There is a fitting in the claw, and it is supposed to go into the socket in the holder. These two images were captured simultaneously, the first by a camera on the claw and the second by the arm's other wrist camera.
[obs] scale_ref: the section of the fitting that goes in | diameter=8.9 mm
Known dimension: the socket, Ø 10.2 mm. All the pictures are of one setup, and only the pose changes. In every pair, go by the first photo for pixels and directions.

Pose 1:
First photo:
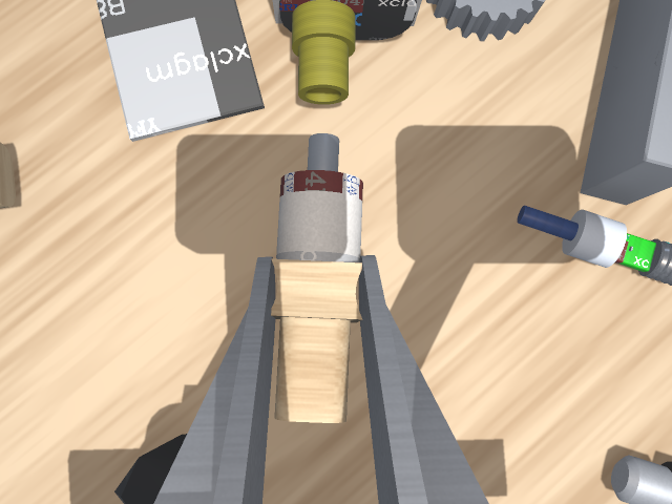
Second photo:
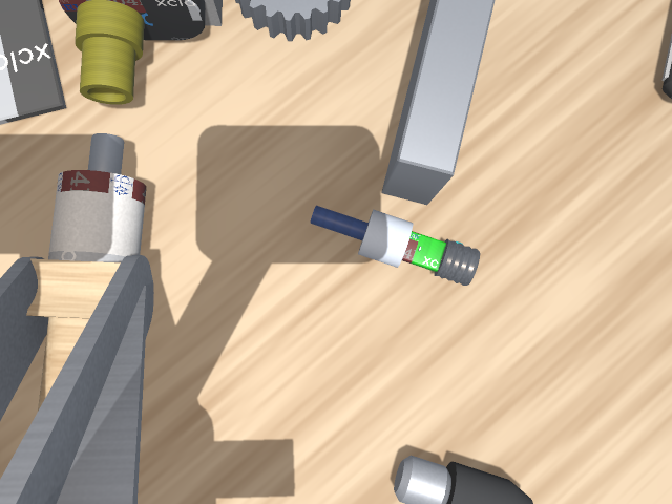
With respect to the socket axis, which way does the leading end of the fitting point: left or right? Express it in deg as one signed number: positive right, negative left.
2.4

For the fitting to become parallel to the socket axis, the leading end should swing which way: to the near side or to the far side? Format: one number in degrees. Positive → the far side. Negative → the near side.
-1.4
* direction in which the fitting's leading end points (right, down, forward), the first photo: [0.04, -0.99, 0.16]
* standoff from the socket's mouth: 12 mm

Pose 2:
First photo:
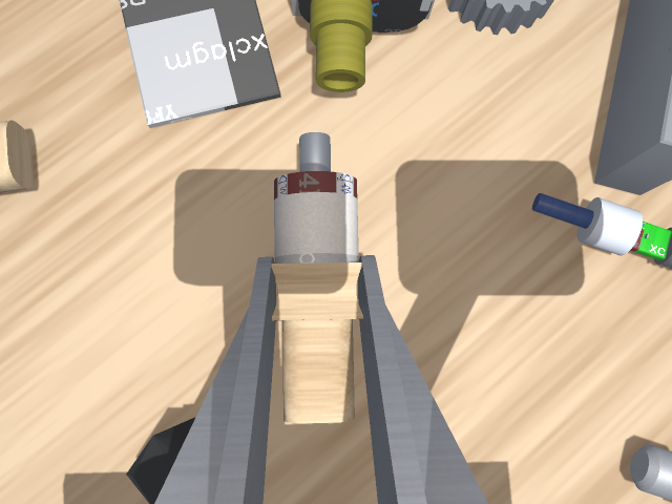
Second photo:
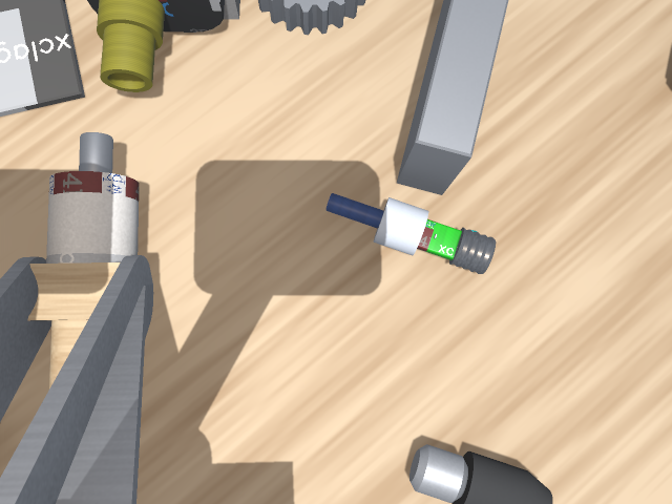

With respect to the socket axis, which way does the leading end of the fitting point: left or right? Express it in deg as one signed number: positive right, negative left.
-1.8

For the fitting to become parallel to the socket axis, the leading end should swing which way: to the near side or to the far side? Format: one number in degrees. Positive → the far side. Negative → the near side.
3.2
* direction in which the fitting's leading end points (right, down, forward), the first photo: [-0.02, -0.99, 0.12]
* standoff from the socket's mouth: 17 mm

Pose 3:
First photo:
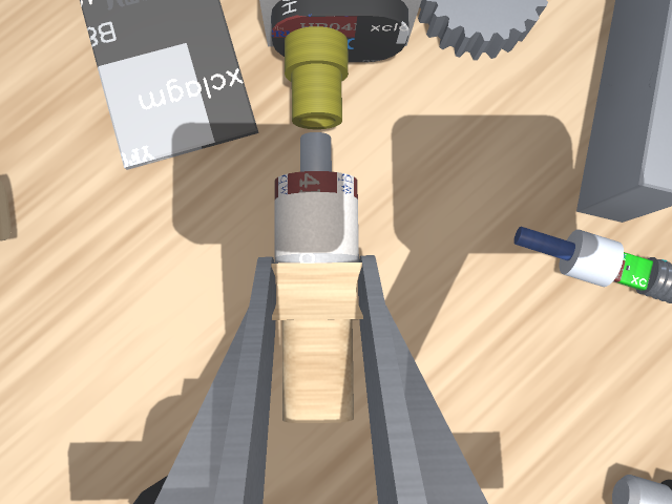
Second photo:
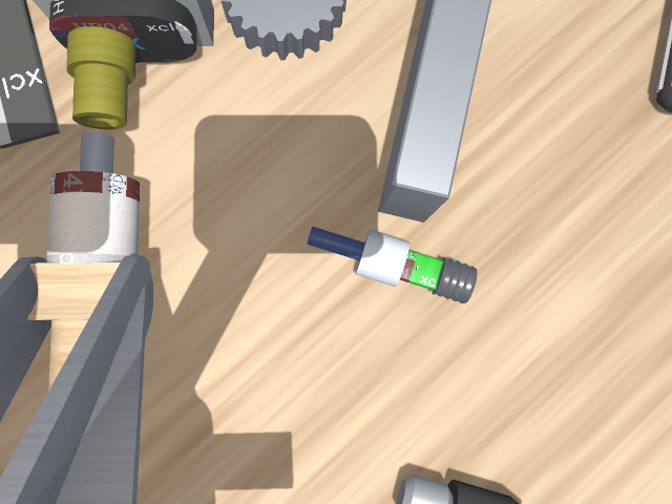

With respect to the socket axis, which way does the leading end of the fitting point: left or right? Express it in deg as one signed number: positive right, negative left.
0.4

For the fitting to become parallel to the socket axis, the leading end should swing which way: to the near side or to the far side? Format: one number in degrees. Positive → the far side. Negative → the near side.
0.1
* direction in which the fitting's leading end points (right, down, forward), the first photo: [-0.01, -0.99, 0.12]
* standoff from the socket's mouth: 5 mm

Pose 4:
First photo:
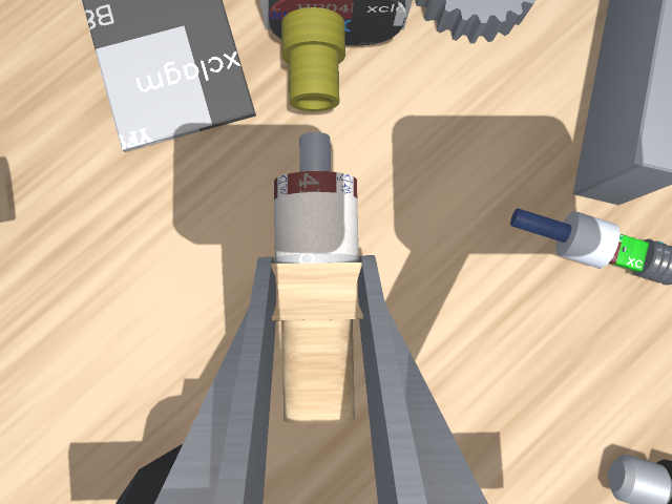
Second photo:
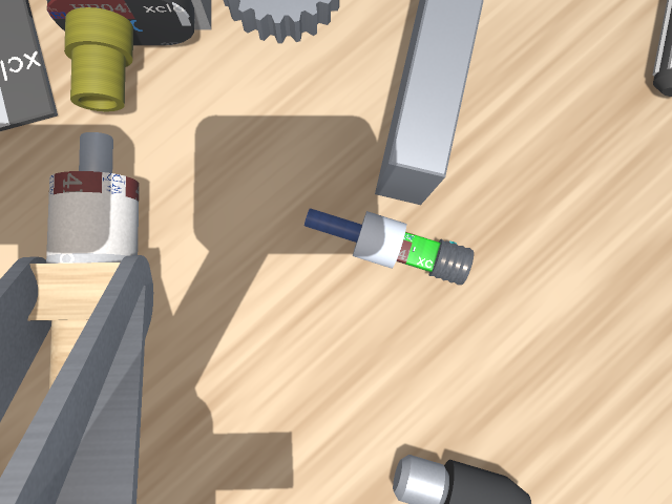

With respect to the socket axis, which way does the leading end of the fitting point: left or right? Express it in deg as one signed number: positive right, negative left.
0.0

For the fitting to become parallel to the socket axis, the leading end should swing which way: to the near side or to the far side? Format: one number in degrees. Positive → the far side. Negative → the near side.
0.0
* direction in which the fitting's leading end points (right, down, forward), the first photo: [-0.02, -0.99, 0.12]
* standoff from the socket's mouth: 10 mm

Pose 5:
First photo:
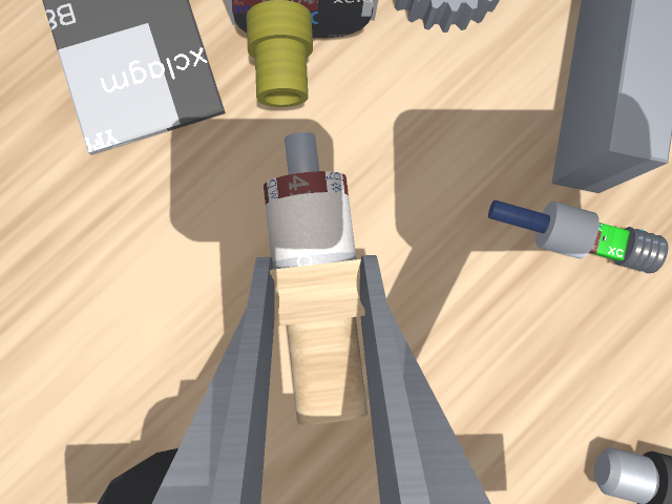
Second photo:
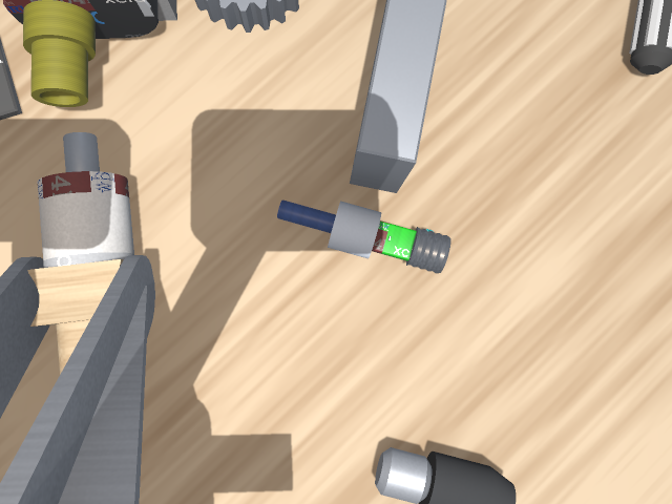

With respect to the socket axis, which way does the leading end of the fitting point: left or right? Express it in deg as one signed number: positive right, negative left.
-4.0

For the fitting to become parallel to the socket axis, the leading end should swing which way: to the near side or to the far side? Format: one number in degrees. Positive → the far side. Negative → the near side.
1.0
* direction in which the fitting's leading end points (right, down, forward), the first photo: [-0.12, -0.99, 0.09]
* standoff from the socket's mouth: 10 mm
